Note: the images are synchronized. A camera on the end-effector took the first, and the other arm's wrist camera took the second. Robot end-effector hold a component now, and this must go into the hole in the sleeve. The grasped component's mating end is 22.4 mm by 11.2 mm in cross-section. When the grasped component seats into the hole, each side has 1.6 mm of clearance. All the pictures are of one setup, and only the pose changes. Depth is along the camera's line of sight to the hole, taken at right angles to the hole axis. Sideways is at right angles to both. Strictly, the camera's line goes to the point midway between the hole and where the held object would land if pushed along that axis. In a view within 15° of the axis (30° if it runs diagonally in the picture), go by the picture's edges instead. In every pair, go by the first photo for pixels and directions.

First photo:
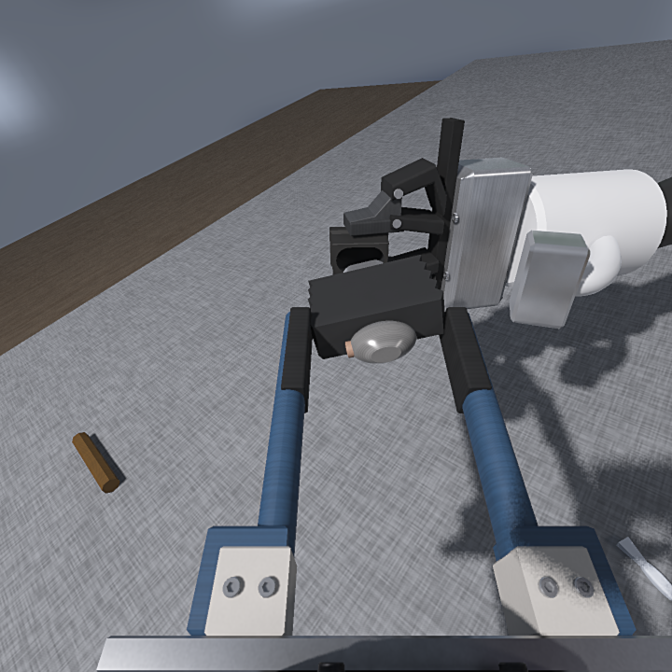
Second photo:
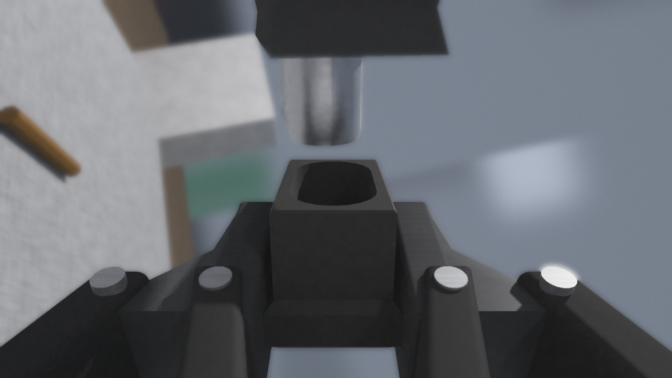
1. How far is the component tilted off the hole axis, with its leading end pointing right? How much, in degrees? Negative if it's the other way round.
-3
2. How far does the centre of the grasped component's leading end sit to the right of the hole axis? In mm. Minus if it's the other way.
1
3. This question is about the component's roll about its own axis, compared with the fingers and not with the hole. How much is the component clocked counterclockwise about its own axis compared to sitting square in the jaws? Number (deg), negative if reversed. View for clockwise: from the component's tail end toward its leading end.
13
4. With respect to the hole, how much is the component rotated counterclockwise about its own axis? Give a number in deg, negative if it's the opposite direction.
11

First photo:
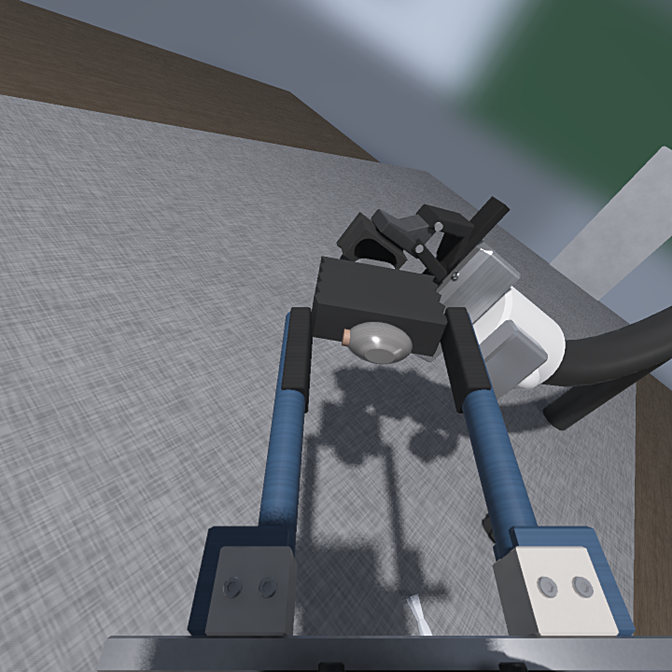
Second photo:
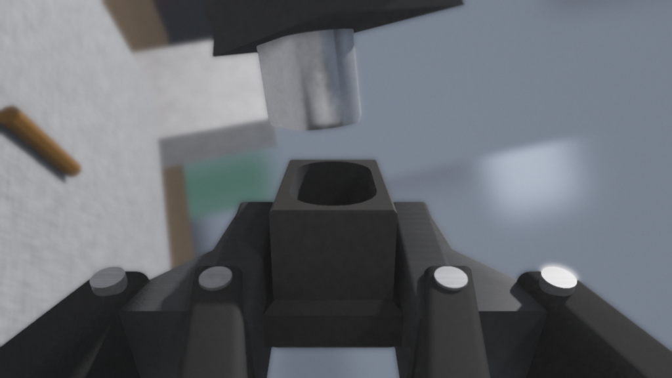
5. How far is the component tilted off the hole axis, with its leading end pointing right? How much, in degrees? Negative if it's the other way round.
7
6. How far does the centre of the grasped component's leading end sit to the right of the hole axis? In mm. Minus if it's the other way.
-3
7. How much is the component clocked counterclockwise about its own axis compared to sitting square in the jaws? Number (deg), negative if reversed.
-10
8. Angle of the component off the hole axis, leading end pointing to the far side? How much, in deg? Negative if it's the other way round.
-1
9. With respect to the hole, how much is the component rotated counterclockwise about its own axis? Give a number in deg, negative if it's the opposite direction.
27

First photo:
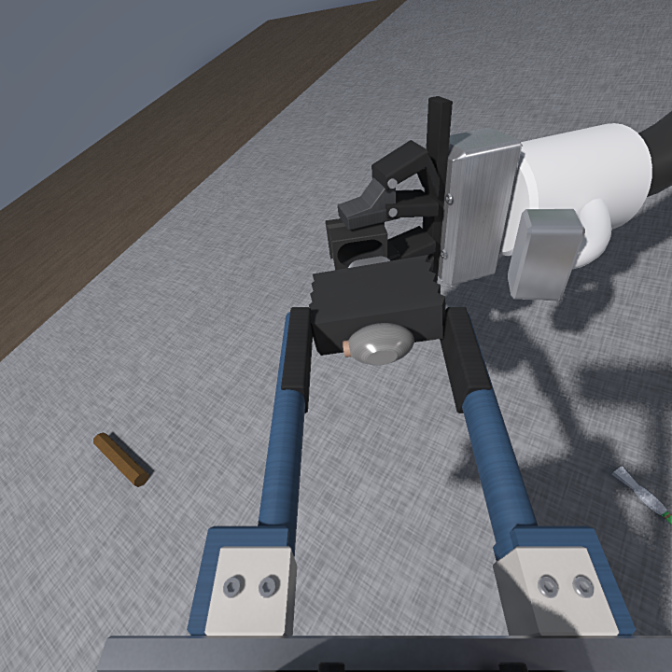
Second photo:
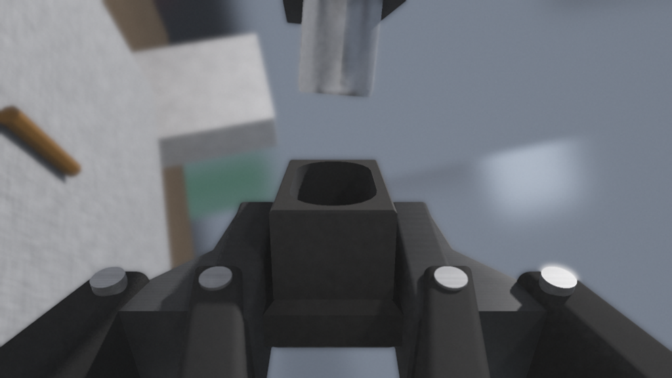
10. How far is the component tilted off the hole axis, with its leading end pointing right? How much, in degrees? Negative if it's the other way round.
4
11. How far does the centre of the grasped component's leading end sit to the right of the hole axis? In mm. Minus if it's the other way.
2
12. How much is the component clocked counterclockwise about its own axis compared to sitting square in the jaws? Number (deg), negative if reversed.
10
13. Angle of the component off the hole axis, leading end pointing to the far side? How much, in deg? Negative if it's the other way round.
6
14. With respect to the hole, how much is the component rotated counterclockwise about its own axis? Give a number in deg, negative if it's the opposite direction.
4

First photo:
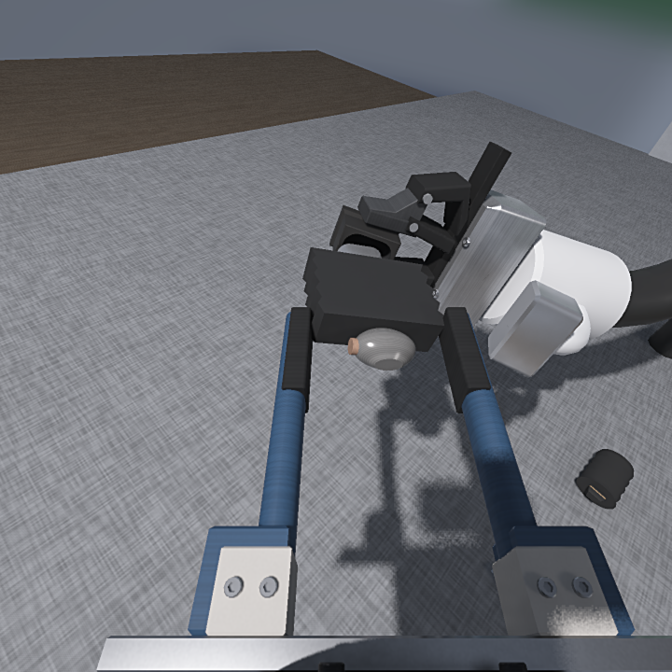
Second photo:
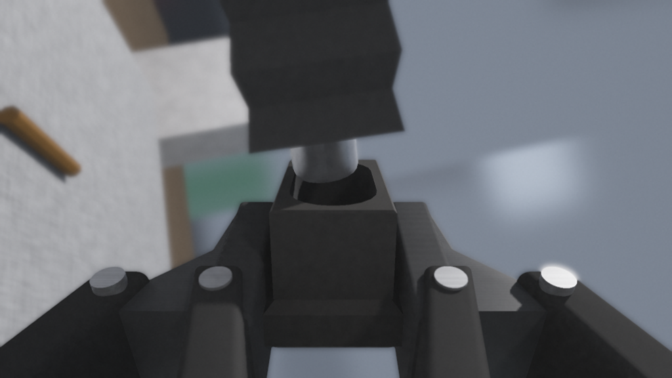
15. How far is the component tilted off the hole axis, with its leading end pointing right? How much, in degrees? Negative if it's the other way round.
-6
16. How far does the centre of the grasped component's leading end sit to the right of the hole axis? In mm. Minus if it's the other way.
-4
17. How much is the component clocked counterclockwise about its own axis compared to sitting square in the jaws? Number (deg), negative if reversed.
-15
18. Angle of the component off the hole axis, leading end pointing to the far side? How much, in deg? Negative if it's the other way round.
-11
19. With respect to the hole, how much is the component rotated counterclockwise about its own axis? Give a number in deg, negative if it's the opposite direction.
5

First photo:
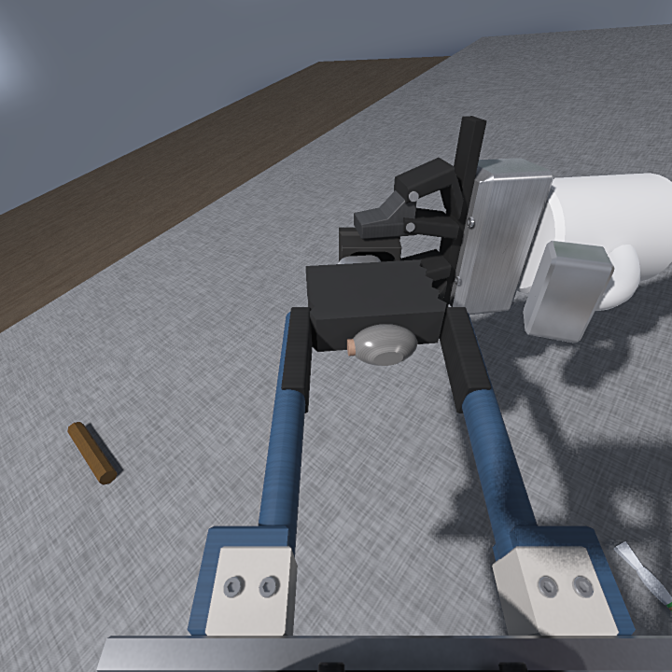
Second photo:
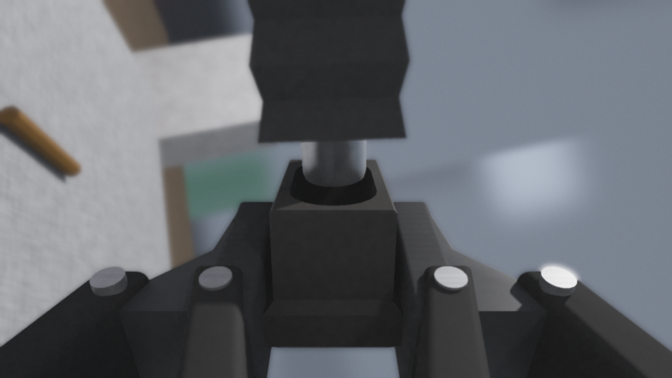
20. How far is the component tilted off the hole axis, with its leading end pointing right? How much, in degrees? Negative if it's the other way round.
-6
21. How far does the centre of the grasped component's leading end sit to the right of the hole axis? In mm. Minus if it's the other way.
-6
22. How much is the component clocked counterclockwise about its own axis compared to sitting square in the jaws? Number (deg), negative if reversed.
0
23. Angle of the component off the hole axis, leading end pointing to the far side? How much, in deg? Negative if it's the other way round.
-3
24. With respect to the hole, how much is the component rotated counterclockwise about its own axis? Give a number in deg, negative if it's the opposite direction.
0
